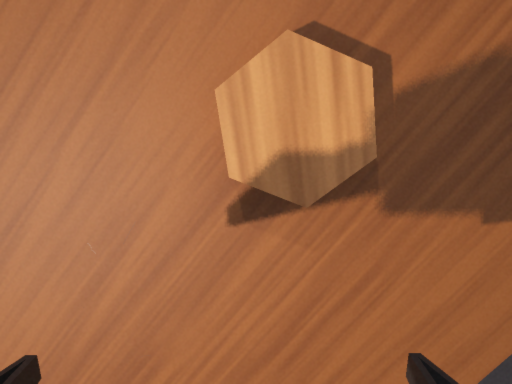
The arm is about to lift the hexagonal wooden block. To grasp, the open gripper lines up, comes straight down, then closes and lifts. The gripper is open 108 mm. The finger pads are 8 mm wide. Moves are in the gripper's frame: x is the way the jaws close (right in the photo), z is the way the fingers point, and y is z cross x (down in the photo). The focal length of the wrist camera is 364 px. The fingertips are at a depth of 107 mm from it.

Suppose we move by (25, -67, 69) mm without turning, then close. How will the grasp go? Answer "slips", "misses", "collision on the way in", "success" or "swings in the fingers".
success
